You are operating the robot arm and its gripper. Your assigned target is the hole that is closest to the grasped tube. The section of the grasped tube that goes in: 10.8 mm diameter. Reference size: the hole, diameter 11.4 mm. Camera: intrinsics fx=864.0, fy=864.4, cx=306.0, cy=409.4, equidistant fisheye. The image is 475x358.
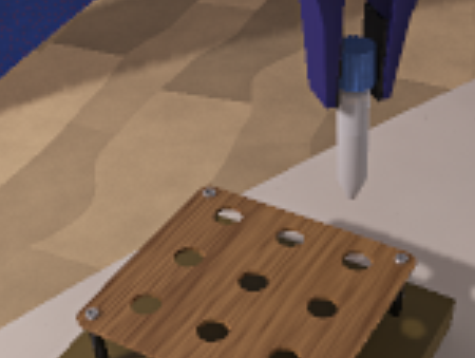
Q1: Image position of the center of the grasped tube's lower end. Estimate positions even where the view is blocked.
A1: (351, 197)
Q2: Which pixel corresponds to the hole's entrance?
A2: (356, 260)
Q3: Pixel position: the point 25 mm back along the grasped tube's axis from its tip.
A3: (352, 140)
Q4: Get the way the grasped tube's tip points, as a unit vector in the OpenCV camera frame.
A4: [0.02, 0.61, 0.79]
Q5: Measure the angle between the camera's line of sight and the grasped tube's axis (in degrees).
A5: 51.7
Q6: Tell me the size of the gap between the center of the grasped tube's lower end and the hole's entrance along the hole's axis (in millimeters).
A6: 24.4
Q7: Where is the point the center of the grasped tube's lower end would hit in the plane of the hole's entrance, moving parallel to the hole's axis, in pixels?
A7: (348, 249)
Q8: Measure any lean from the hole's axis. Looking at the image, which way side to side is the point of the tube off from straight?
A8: Right
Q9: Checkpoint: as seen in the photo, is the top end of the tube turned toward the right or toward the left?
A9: left
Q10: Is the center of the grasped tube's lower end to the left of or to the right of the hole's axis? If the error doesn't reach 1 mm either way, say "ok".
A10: left
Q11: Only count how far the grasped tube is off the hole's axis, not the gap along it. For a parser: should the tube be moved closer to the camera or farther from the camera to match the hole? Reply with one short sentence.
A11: It should be moved closer to the camera.
